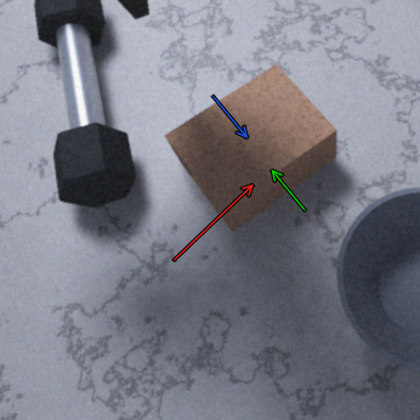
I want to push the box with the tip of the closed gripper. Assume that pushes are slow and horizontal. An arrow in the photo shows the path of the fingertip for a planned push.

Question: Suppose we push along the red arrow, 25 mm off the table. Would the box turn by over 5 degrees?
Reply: Yes
